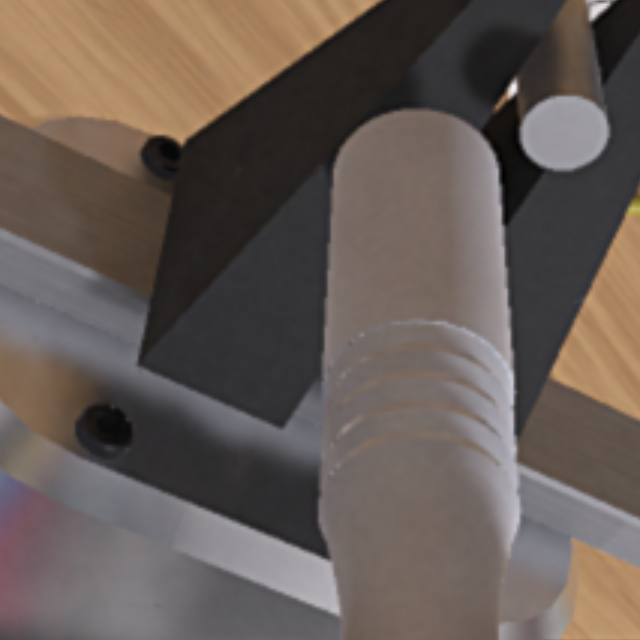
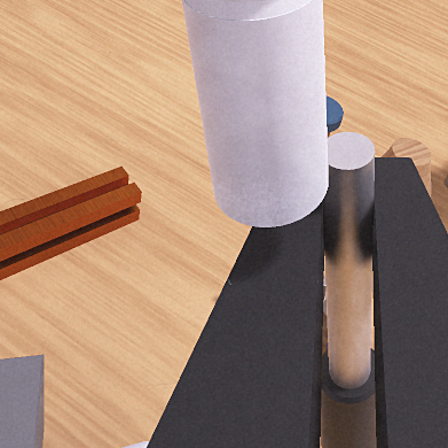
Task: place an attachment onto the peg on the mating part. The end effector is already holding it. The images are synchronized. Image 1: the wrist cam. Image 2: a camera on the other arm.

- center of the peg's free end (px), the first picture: (564, 133)
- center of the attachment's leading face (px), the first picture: (416, 177)
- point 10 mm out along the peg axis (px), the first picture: (574, 210)
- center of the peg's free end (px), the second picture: (347, 150)
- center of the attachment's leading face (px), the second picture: (271, 184)
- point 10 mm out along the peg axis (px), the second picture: (347, 83)
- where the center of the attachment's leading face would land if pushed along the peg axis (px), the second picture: (273, 199)
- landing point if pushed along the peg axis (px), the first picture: (415, 160)
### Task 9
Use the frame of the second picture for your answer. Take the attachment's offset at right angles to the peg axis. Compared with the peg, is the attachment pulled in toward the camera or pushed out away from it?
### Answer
Pulled in
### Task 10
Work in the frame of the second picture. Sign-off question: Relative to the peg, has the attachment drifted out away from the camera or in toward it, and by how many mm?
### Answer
In toward the camera, 7.1 mm
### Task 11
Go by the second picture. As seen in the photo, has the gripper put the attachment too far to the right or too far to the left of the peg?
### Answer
It has put it too far to the left.
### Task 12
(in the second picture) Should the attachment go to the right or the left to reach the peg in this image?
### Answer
The right
